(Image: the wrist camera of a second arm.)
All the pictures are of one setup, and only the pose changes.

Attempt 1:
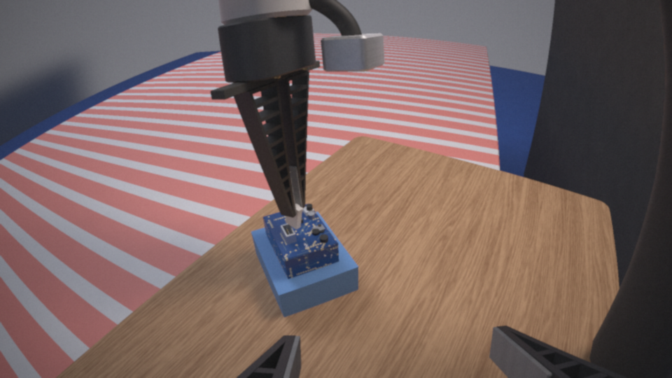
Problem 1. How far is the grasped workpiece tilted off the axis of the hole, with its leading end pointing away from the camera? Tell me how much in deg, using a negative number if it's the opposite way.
-1
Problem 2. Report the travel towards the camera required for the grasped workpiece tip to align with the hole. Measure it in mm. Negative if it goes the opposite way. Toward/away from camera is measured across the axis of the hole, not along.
4
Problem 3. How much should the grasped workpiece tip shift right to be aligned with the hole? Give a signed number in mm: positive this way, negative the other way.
-5
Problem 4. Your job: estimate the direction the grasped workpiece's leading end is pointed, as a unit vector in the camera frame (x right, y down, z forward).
[-0.15, 0.85, 0.51]
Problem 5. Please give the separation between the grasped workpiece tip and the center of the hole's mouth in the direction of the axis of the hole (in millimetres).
1 mm

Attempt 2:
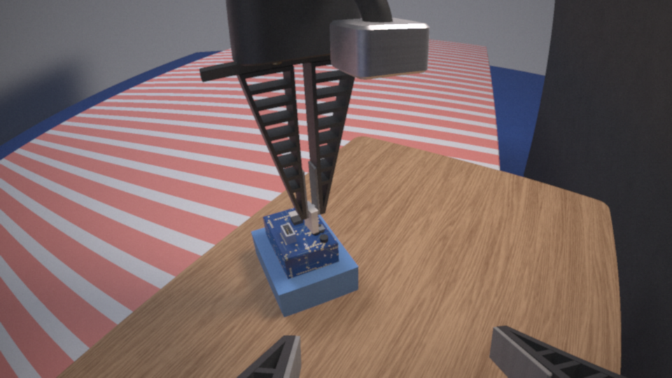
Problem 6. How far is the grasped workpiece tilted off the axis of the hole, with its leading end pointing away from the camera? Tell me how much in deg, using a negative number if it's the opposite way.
0
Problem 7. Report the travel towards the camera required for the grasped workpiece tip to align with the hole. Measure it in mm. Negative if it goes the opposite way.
-28
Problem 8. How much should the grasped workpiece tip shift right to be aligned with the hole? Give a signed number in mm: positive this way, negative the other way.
-19
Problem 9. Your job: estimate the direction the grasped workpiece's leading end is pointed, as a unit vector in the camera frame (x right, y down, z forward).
[0.03, 0.83, 0.56]
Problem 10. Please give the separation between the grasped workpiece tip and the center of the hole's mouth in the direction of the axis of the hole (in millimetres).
21 mm

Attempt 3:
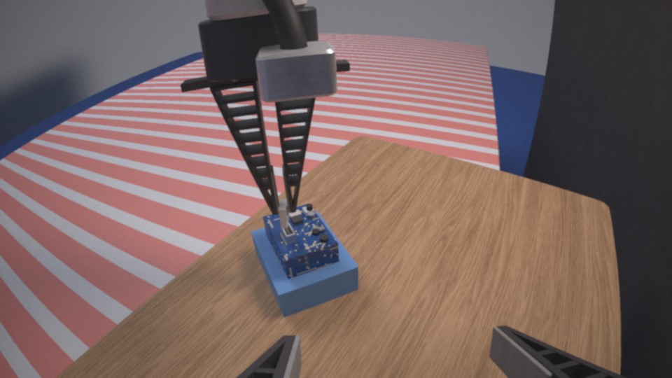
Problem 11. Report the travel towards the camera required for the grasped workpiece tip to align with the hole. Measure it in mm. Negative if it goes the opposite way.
0
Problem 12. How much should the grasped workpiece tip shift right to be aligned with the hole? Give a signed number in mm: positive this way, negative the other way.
2
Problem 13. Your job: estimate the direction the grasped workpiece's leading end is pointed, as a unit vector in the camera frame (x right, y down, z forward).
[-0.01, 0.83, 0.55]
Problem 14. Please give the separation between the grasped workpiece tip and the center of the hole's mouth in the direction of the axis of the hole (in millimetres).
7 mm

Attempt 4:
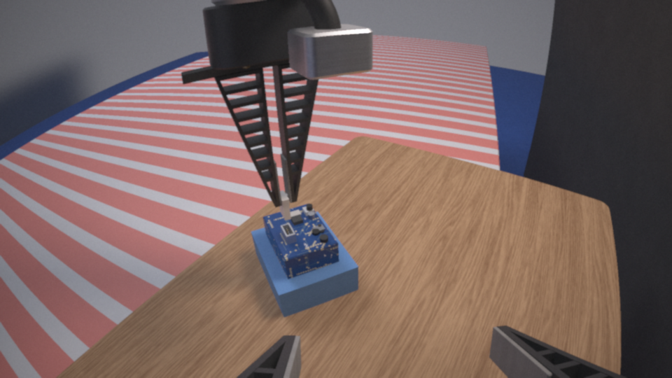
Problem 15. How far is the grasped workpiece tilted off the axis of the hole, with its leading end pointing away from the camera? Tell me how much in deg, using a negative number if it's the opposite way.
0
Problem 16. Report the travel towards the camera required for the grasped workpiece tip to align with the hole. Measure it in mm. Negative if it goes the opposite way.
0
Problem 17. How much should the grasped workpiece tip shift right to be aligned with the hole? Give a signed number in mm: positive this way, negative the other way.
0
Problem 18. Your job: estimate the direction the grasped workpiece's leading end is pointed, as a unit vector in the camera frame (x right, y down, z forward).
[0.03, 0.83, 0.56]
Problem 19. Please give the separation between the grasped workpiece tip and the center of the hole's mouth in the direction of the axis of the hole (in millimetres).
15 mm

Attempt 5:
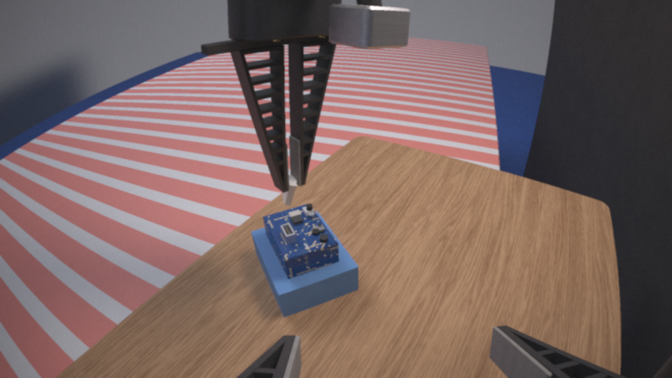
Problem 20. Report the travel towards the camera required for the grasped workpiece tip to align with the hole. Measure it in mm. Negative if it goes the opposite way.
1
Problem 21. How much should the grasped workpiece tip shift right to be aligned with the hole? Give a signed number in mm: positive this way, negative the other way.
-2
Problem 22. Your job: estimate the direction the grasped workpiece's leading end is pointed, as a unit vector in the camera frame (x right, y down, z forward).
[-0.30, 0.80, 0.52]
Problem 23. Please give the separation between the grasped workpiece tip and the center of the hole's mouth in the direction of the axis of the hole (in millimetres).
29 mm
